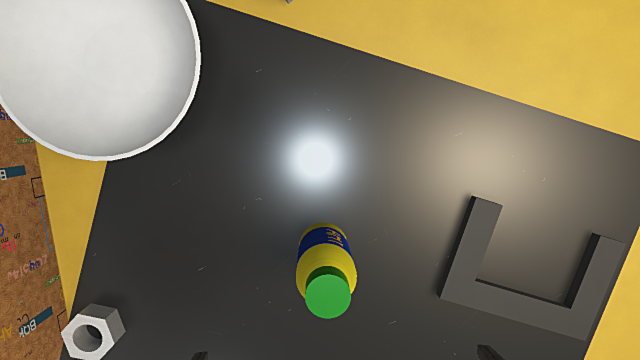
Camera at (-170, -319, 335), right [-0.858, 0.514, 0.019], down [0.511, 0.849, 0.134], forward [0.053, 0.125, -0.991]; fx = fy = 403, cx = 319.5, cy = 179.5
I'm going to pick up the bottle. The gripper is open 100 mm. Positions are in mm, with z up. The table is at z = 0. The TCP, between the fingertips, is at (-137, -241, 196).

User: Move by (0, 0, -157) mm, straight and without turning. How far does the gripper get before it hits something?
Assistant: All the way

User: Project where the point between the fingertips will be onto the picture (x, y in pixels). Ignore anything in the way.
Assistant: (327, 237)
